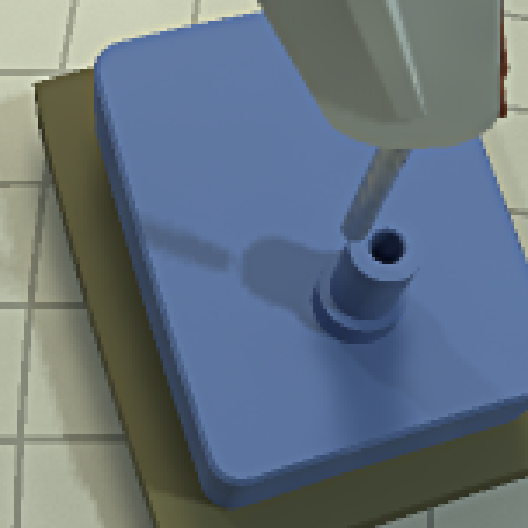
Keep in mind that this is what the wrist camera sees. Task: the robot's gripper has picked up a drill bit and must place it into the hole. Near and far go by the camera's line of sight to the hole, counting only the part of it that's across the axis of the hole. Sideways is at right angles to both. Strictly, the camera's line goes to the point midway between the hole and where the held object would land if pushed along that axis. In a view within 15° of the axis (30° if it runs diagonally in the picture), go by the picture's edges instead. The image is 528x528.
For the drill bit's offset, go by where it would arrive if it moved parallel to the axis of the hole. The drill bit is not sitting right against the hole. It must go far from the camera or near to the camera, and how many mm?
Far from the camera, by 2.3 mm.
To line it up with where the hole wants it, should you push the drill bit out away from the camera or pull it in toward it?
Push out
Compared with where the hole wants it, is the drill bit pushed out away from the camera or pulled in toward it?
Pulled in
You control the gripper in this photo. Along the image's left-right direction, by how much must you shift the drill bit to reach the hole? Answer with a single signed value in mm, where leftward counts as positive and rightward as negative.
-5.8 mm
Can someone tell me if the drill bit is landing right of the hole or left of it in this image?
It's landing left of it.
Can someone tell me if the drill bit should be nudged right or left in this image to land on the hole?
It should be nudged right.
